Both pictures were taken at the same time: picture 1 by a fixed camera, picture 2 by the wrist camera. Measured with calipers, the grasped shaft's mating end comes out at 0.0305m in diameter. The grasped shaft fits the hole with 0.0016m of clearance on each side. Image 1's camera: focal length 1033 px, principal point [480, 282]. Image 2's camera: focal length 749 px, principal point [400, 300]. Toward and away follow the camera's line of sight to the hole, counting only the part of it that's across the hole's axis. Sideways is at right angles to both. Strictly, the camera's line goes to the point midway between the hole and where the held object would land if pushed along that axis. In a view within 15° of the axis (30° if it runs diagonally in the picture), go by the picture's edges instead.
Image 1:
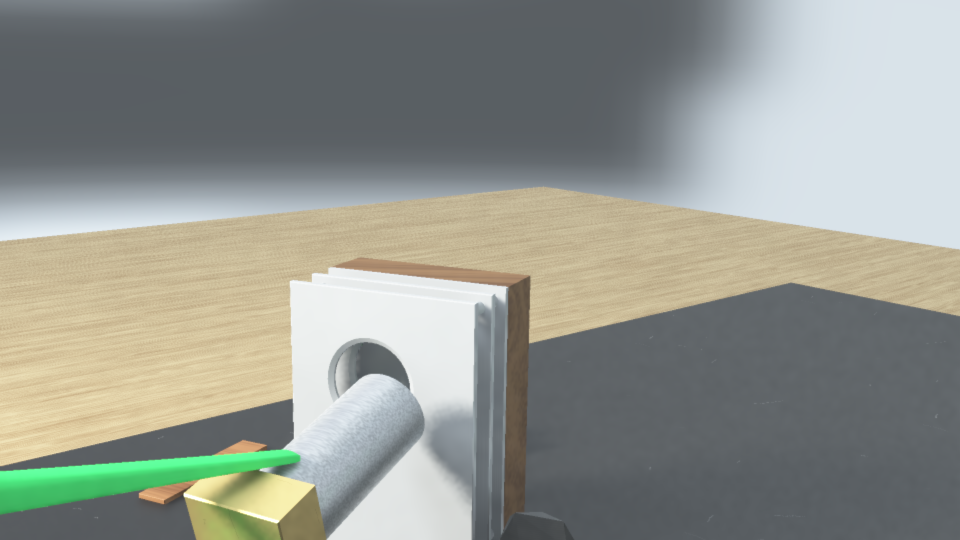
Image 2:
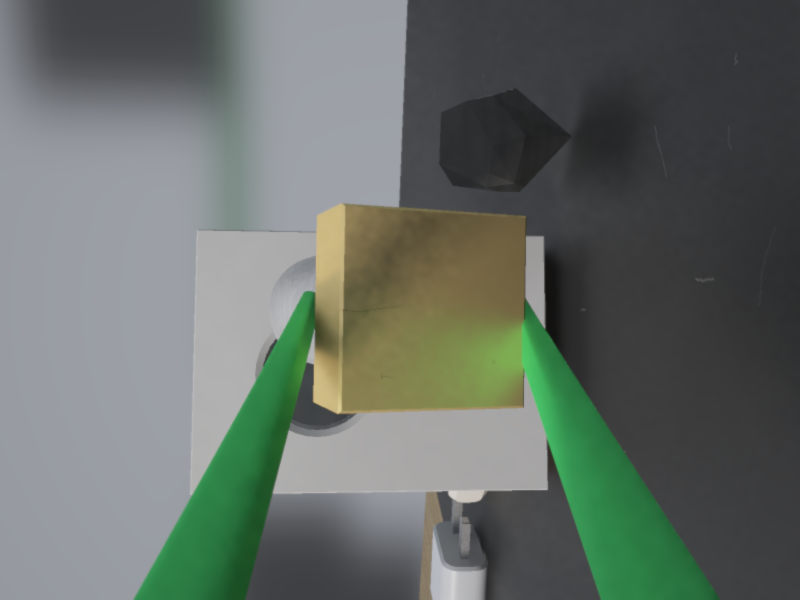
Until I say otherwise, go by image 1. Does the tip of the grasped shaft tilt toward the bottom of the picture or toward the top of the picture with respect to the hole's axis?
Up
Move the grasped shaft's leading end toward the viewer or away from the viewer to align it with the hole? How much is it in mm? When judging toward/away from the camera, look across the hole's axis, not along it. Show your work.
Tip at [390, 407], hole at [369, 385]
Gap along the axis ≈ 16.4 mm
Pushed straight in, it lands at [412, 394]
Its miss has a component of 31.9 px toward the viewer
Scale that way ≈ 2.21 px/mm
Offset = 31.9 / 2.21 = 14.4 mm
Final answer: 14.4 mm away
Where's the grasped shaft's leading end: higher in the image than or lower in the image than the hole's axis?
Lower
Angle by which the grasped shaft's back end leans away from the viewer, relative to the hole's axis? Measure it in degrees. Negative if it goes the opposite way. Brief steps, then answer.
If it were straight, the grasped shaft would be seen about 34° from end-on
It's seen about 47° from end-on
Its back end leans 47 - 34 = 13° away from the viewer, so its tip points toward the viewer
Final answer: 13
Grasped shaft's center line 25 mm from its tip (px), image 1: [352, 446]
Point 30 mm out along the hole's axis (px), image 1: [327, 409]
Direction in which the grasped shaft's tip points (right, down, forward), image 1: [0.46, -0.43, 0.78]
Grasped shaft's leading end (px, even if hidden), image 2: [321, 310]
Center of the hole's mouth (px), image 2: [318, 374]
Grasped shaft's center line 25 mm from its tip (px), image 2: [345, 310]
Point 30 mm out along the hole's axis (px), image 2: [316, 375]
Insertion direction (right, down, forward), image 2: [-0.09, 0.09, 0.99]
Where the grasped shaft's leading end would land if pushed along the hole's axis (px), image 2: [321, 314]
